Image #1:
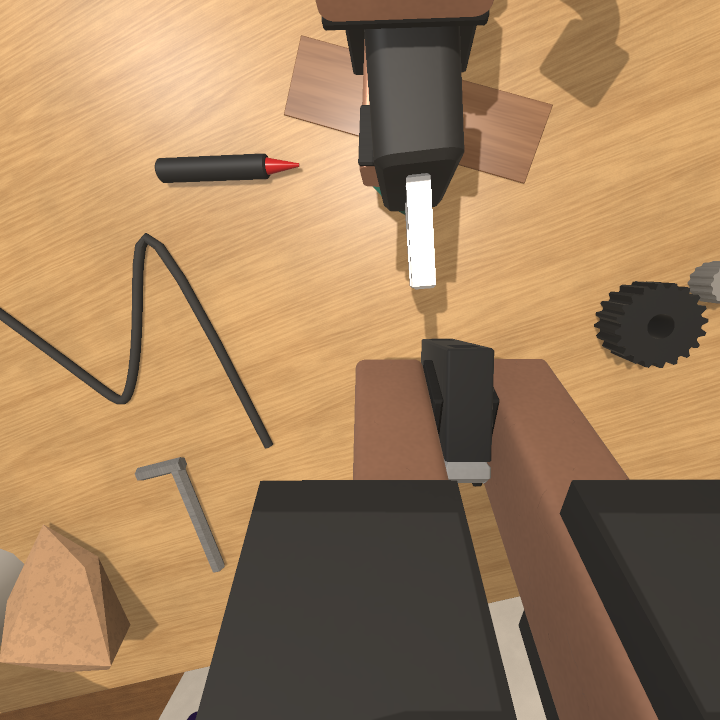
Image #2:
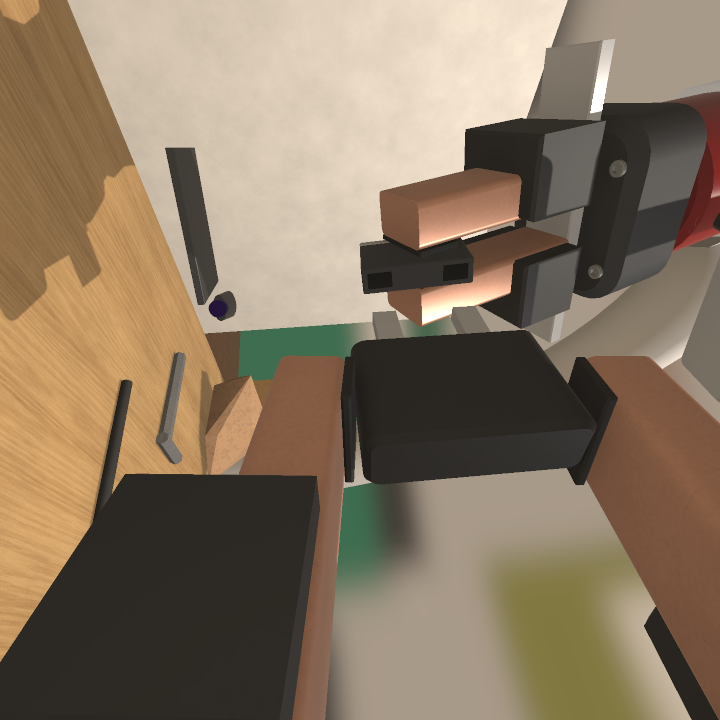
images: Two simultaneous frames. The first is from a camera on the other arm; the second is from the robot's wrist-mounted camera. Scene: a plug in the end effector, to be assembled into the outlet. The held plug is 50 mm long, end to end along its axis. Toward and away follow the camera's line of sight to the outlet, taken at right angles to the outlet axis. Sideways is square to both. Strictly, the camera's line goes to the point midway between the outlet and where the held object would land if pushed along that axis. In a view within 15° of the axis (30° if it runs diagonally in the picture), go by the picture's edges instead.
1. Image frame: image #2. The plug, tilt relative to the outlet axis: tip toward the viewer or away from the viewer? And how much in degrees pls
5° toward

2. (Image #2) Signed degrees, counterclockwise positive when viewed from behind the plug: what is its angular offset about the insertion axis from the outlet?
-5

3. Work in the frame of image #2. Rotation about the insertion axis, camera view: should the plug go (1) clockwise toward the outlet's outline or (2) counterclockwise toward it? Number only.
2

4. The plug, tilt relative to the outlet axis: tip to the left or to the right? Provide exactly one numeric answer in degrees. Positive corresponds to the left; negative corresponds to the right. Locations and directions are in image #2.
3

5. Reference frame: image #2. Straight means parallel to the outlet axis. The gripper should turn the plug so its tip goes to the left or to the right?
So the tip goes to the right.

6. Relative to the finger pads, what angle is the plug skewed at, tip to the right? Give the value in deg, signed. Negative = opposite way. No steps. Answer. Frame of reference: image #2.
-7

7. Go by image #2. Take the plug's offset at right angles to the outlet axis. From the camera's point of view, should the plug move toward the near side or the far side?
Toward the near side.

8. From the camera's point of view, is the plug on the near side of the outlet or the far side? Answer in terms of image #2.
The far side.
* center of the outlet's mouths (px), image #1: [451, 342]
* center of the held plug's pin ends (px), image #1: [420, 288]
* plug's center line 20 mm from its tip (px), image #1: [415, 185]
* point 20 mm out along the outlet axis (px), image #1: [453, 243]
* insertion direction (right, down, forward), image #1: [0.00, 0.99, 0.10]
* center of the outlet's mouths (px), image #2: [417, 276]
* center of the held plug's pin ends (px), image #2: [423, 314]
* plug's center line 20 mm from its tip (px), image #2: [441, 358]
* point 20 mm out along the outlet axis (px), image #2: [427, 308]
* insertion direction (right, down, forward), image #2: [-0.02, -0.57, 0.82]
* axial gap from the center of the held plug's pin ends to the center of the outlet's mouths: 11.2 mm
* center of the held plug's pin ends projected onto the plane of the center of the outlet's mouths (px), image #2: [418, 296]
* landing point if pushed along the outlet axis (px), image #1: [420, 342]
